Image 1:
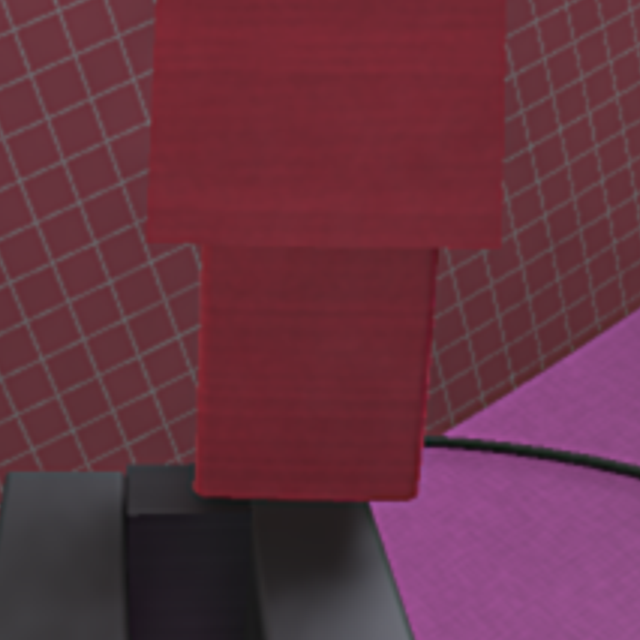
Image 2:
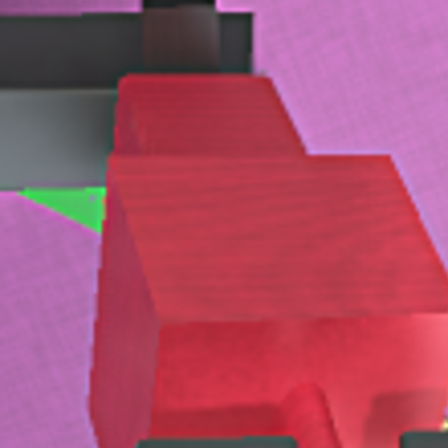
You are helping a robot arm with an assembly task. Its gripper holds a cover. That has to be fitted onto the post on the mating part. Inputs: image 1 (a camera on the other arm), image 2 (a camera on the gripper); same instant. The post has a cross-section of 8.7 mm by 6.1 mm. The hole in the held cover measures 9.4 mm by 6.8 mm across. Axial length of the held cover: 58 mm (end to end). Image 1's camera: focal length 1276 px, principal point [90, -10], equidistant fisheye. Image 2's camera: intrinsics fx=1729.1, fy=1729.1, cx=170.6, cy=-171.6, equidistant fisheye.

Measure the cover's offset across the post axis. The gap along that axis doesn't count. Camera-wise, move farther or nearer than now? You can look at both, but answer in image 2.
Nearer
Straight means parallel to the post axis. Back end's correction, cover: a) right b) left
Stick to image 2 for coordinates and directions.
b
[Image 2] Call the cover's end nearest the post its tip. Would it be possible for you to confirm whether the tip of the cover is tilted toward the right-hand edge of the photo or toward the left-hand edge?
It is tilted toward the left-hand edge.
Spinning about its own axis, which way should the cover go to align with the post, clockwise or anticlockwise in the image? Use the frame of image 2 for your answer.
It should go anticlockwise.
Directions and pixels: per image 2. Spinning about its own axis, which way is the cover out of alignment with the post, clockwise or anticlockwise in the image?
It's out clockwise.
